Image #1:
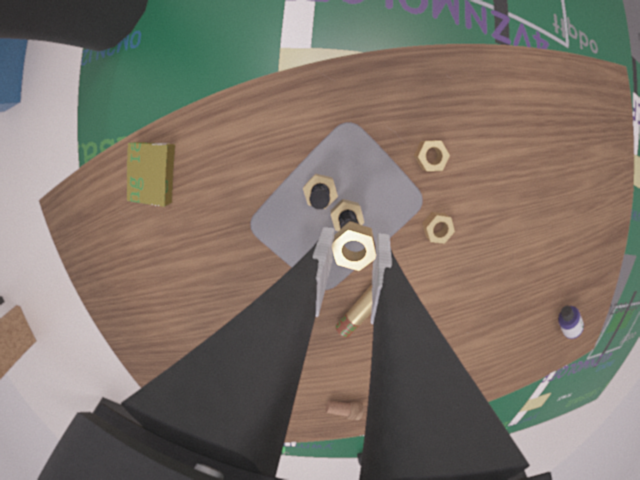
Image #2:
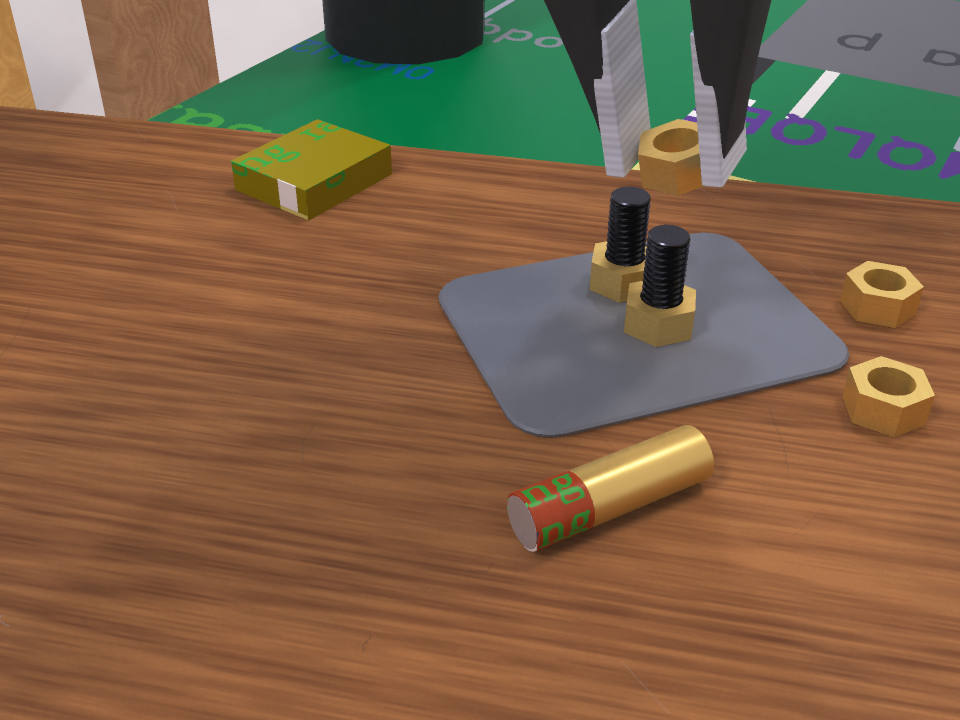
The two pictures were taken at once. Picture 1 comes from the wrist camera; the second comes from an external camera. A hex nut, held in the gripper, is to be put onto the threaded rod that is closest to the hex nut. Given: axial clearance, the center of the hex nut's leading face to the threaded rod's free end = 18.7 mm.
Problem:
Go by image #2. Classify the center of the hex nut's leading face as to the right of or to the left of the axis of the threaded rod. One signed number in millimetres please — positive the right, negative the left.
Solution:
0.9
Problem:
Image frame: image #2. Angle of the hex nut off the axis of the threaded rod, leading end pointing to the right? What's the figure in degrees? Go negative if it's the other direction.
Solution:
11
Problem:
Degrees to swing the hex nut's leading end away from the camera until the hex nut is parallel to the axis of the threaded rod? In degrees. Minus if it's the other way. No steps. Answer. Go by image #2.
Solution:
-5
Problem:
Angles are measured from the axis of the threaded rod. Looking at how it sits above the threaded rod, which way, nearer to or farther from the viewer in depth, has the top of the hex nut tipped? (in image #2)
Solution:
Toward the viewer
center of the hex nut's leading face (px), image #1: [355, 240]
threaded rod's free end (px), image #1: [350, 228]
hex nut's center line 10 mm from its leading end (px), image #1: [353, 251]
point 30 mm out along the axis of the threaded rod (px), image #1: [355, 249]
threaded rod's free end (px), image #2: [669, 234]
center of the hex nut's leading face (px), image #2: [679, 173]
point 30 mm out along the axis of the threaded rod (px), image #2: [681, 133]
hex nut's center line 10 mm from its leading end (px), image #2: [676, 140]
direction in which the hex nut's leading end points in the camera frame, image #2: [0.19, 0.76, 0.62]
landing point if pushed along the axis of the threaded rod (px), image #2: [672, 235]
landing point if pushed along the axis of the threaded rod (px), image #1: [351, 228]
